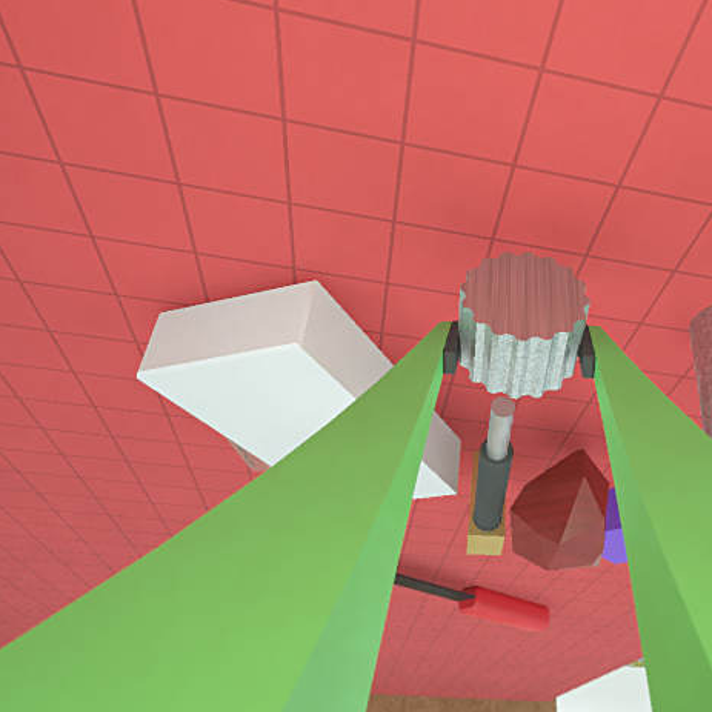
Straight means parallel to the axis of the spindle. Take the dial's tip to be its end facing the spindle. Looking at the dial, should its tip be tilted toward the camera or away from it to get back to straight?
away
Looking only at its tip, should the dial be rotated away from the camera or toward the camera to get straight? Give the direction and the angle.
Away from the camera, 9°
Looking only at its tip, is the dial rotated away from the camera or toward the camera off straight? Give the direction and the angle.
Toward the camera, 9°
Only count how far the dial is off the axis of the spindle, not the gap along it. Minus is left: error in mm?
1.5 mm
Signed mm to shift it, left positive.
1.5 mm
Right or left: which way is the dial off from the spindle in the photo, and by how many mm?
Right, 1.5 mm
